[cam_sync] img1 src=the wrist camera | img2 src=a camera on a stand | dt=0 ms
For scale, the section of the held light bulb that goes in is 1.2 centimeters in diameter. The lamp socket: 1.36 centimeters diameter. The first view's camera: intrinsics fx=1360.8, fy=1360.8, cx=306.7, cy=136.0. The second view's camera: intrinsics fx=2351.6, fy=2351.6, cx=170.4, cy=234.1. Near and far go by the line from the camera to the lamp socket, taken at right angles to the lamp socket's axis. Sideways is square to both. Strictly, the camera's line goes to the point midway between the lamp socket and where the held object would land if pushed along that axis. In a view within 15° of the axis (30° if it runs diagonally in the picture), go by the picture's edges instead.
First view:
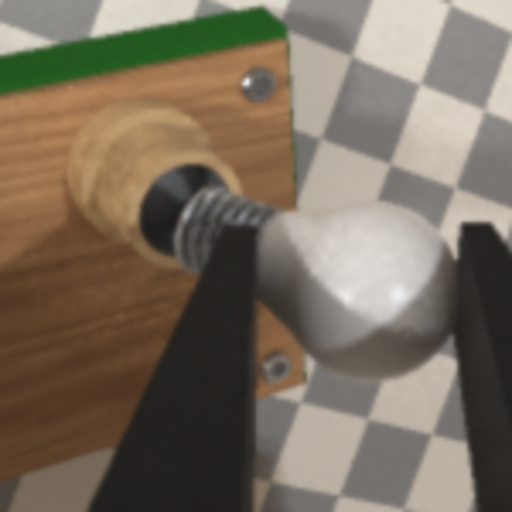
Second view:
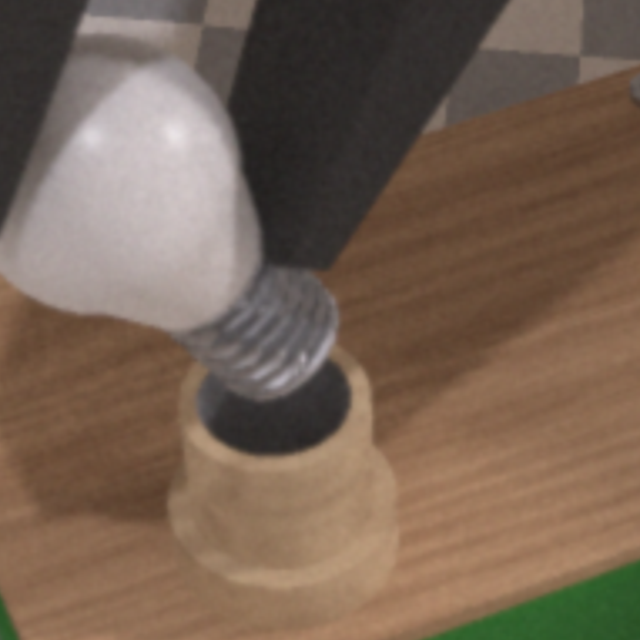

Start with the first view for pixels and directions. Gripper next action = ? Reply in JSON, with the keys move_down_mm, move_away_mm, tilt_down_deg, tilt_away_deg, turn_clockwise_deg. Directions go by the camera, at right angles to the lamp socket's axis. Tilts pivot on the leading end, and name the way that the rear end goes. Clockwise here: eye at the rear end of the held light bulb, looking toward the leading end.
{"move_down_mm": -0.4, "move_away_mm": 1.1, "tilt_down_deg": 19, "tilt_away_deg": -25, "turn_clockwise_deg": 0}
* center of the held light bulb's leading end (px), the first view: [199, 228]
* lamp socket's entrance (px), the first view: [185, 210]
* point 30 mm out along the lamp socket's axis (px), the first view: [286, 303]
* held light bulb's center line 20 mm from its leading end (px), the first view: [331, 276]
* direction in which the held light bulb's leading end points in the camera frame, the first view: [-0.85, -0.27, 0.45]
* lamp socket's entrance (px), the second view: [274, 398]
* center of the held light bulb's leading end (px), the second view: [283, 342]
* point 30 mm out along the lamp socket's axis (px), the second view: [252, 135]
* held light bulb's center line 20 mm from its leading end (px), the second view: [142, 212]
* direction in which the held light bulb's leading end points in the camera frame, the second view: [0.59, 0.54, 0.60]
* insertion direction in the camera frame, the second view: [0.08, 0.73, 0.68]
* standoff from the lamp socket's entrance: 7.1 mm
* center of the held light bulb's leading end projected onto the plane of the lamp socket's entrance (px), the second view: [287, 399]
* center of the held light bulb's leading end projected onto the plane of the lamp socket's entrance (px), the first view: [178, 208]
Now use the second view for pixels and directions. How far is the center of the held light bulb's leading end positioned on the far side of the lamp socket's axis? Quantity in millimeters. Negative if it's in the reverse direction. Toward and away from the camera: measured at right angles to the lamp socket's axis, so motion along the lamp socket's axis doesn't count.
-0.2
